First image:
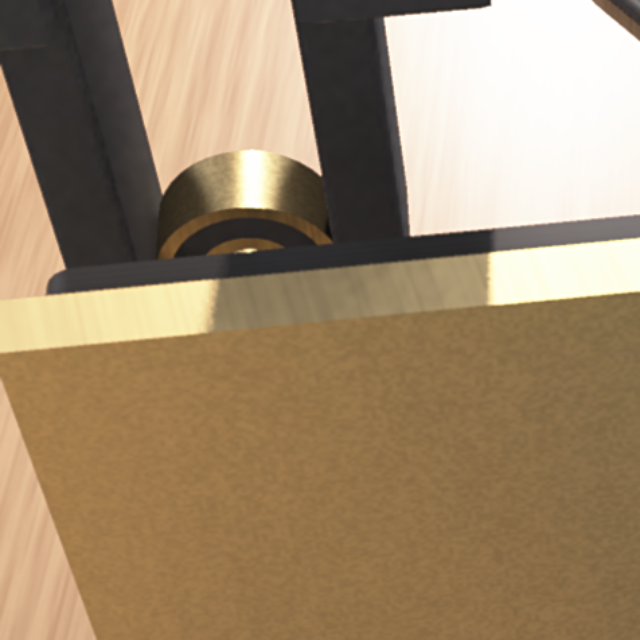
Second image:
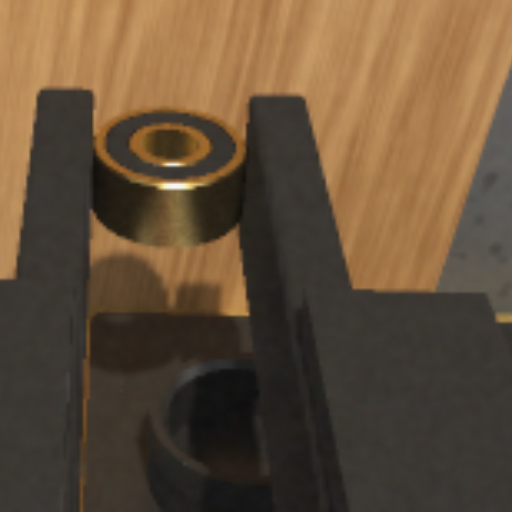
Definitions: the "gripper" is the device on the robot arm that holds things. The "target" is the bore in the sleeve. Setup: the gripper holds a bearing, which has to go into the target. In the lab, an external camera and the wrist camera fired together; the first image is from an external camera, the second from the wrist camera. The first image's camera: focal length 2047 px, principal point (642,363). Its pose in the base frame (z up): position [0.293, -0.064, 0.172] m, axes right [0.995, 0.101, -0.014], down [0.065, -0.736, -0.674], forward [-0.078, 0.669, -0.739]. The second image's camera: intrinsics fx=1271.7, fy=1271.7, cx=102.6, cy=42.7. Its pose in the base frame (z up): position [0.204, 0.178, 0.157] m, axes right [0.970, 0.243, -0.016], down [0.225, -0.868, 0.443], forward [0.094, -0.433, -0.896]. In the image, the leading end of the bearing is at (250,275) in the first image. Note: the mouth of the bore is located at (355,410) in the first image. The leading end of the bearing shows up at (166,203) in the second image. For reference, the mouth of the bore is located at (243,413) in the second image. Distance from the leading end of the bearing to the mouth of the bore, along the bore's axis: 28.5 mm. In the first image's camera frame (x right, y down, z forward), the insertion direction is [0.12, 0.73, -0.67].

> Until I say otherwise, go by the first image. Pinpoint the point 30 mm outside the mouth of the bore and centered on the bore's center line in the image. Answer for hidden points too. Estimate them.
(347,199)
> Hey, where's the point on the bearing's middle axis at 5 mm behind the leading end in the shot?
(250,243)
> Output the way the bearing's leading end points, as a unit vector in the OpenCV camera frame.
[0.12, 0.73, -0.67]
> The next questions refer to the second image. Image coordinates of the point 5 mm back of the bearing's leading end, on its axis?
(168,171)
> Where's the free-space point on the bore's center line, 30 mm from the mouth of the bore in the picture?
(260,232)
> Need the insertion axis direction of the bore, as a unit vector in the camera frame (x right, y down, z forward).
[-0.02, 0.90, 0.44]
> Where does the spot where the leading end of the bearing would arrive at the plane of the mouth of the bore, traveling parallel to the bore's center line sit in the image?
(158,370)
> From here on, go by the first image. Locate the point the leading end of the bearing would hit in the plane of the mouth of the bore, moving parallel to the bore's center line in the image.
(248,476)
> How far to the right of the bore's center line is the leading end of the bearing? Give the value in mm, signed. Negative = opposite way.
-10.5
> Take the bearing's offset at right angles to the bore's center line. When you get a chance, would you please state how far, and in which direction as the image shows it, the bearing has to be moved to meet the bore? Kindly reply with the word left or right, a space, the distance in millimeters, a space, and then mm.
right 10.5 mm
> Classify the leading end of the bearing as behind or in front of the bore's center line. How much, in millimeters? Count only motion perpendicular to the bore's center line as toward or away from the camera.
9.7 mm behind
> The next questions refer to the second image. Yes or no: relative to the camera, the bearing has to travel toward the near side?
Yes
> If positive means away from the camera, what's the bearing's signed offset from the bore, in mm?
+7.1 mm
